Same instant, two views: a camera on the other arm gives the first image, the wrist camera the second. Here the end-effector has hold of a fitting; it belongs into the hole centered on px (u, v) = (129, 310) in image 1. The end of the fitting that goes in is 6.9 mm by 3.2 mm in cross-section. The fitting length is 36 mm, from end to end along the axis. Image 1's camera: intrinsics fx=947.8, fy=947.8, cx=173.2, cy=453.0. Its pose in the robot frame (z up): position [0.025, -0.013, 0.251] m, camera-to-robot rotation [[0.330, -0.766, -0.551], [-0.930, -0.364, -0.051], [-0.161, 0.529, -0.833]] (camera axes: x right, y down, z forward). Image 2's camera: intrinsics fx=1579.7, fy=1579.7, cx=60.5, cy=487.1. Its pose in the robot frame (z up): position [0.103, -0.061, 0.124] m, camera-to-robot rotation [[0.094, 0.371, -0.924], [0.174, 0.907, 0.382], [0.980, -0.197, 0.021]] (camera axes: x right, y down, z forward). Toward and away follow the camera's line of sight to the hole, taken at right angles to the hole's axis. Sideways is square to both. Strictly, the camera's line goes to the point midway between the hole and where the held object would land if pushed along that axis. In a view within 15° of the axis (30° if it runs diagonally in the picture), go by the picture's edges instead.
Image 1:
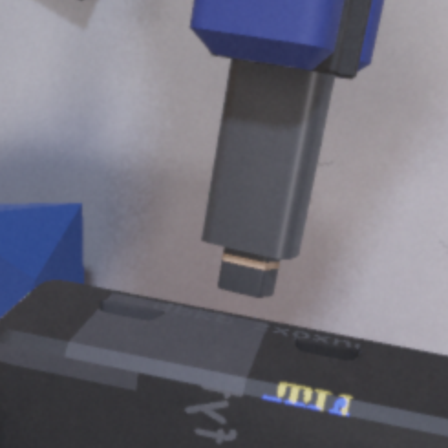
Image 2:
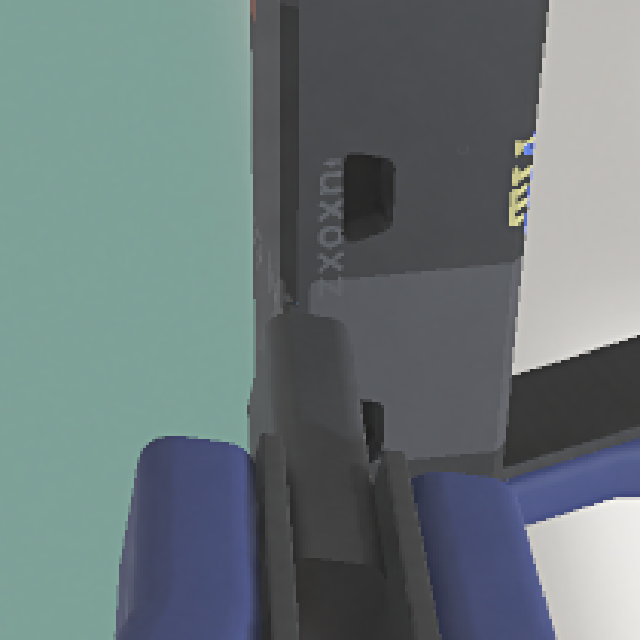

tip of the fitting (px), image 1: [242, 291]
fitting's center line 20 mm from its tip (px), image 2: [308, 483]
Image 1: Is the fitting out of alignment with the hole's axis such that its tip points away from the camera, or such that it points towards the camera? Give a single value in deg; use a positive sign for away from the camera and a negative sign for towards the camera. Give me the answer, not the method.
-7.0
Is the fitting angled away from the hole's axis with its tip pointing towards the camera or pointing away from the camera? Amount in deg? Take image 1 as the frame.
7.0° towards
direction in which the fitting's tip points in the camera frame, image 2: [0.07, -0.59, 0.81]
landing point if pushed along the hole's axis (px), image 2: [289, 325]
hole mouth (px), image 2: [360, 434]
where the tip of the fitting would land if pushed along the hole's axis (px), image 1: [238, 312]
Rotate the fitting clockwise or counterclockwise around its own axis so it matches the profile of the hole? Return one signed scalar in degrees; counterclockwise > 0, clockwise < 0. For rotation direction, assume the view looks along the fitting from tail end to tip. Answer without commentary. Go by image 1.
11.3
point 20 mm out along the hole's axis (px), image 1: [149, 128]
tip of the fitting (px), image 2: [294, 340]
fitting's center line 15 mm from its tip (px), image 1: [266, 158]
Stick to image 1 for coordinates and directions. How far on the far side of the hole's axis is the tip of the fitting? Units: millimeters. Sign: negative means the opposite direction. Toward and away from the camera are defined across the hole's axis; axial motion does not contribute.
4.3
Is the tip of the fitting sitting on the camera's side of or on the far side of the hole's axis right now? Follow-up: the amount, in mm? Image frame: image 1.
4.3 mm to the far side
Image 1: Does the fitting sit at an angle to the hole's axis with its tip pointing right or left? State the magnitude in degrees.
1.4° left
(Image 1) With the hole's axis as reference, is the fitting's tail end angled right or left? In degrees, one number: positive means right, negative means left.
1.4
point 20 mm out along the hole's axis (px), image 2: [414, 577]
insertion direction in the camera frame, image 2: [-0.05, -0.58, 0.81]
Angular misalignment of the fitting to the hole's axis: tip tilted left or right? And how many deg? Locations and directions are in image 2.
6.8° right
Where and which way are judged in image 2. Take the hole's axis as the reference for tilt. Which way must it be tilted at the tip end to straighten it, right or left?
left
